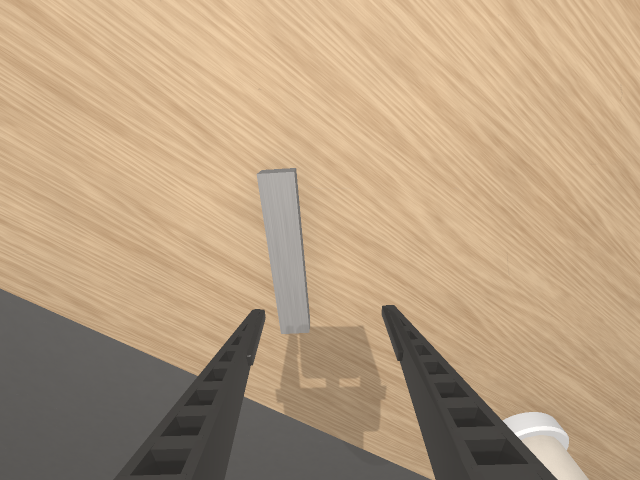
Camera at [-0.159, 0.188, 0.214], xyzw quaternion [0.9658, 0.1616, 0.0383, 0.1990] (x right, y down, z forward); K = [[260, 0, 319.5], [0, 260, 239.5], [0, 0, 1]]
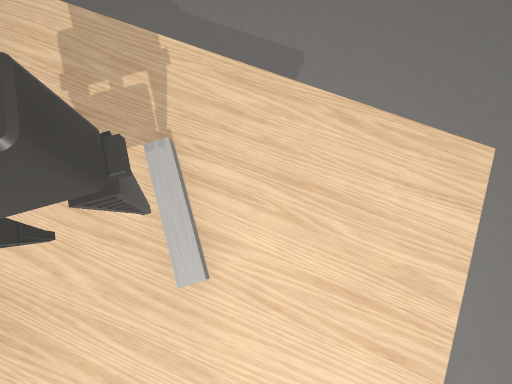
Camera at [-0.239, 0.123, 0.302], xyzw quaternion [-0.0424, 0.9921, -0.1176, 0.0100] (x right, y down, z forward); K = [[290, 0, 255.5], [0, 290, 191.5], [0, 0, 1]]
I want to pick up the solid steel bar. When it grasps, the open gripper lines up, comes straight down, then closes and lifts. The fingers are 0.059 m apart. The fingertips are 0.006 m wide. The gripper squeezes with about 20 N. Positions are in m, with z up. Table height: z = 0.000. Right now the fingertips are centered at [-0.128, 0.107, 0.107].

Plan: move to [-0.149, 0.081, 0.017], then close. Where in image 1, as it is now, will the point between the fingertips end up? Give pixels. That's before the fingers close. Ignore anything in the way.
[287, 260]

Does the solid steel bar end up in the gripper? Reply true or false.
true

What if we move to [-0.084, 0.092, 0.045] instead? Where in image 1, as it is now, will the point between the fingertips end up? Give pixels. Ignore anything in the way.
[368, 290]

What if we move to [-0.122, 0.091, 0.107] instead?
[325, 338]
